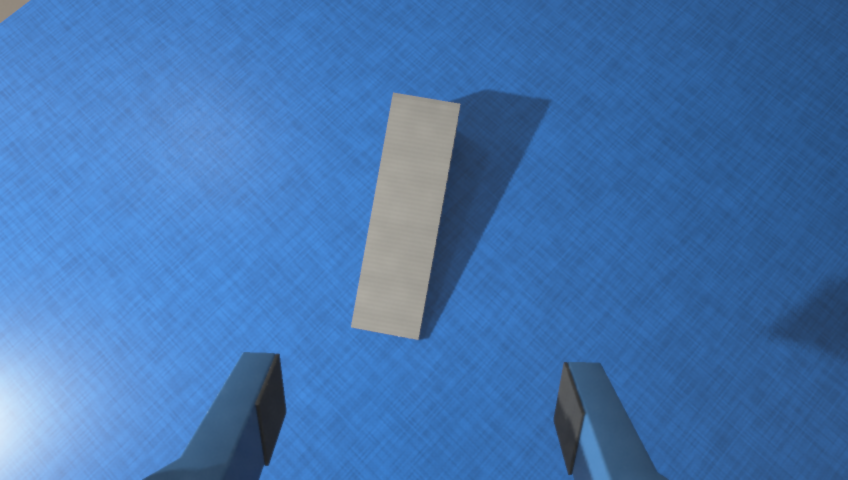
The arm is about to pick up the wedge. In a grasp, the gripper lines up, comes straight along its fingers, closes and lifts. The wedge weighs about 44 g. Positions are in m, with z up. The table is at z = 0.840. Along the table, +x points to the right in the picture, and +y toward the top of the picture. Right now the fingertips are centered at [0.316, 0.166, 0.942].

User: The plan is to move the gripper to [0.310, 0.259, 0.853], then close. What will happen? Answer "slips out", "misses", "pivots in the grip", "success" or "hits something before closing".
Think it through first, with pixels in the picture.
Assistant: Open fingertips: [332, 169] and [485, 173]
Their height above the table: 0.013 m
Way in: clear.
The fingers overlap it by 0.013 m from their tips.
Width at the pads: 0.033 m
Once gripped, the pads press on it about 5° from head-on.
Weight: about 44 g
Center of mass: [411, 190]
The pads can hold that.
Answer: success
